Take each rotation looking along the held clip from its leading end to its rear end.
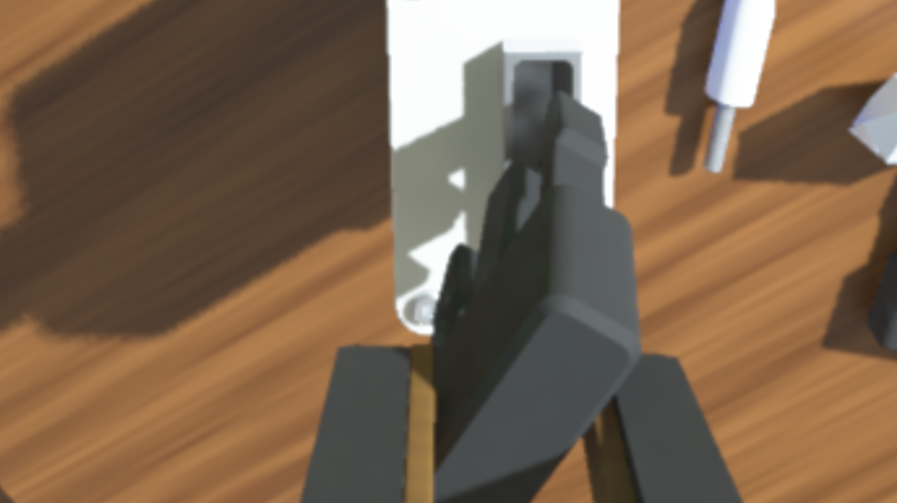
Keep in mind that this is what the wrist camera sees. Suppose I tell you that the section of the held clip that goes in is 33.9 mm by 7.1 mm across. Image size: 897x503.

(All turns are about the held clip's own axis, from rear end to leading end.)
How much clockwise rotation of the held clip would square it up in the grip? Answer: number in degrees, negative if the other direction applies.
27
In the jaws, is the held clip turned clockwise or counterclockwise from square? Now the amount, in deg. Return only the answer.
counterclockwise, 27°
